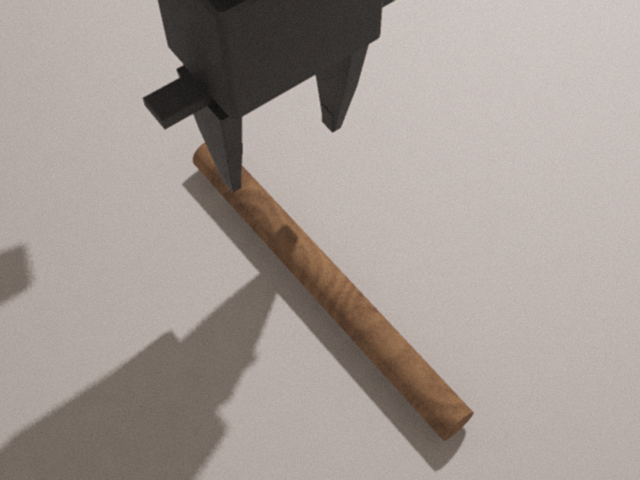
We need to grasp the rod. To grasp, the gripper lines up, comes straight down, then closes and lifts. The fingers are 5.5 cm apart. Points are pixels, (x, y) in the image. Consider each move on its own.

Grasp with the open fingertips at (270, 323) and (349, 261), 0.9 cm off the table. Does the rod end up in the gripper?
Yes

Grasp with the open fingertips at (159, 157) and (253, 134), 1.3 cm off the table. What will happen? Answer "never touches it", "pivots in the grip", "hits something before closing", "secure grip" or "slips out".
slips out

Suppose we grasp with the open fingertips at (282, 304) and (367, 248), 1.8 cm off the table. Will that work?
No.
